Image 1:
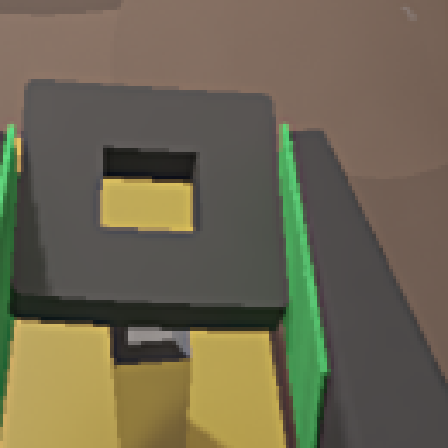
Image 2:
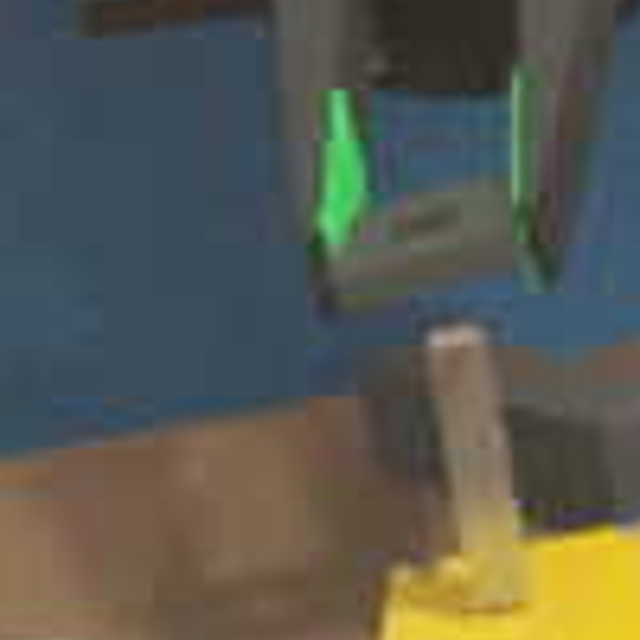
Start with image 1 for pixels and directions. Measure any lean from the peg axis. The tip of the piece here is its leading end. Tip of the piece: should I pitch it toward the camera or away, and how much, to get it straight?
Away, 6°
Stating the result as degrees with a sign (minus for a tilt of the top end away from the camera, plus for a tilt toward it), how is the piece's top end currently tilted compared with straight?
-6°
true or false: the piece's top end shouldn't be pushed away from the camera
true
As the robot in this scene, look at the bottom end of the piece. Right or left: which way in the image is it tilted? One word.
left
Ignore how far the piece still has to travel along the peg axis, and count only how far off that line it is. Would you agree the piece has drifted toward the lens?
No
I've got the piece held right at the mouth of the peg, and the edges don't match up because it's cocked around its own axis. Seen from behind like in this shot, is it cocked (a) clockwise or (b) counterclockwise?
a
